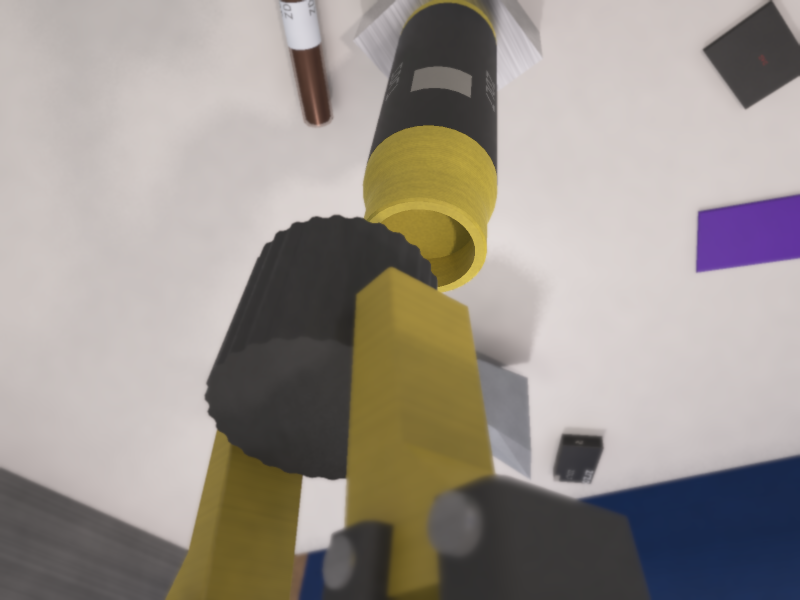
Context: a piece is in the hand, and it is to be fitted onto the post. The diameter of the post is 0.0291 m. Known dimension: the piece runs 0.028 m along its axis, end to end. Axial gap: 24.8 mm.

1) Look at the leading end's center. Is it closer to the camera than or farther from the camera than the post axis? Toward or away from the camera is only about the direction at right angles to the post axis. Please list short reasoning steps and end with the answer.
Leading end at (346, 292), post at (422, 251)
Gap along the axis ≈ 24.8 mm
Pushed straight on, it lands at (366, 208)
Its miss has a component of 31.7 px closer to the camera
Scale that way ≈ 3.46 px/mm
Offset = 31.7 / 3.46 = 9.2 mm
Final answer: Closer
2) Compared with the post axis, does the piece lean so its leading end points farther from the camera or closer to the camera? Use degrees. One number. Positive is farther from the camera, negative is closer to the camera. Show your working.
If it were straight, the piece would be seen about 48° from end-on
It's seen about 42° from end-on
Its rear end leans 48 - 42 = 6° closer to the camera, so its leading end points farther from the camera
Final answer: 6
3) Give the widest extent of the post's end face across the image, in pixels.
124 px
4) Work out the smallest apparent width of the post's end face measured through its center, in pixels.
91 px
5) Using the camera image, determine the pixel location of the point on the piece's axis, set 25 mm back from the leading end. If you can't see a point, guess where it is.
(323, 399)
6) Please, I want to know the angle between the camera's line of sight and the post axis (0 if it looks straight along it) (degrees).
43°
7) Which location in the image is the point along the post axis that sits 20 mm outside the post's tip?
(413, 317)
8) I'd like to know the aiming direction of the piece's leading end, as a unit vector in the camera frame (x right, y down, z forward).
[0.07, -0.66, 0.74]
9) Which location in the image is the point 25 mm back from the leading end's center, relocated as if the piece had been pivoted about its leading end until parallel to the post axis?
(318, 408)
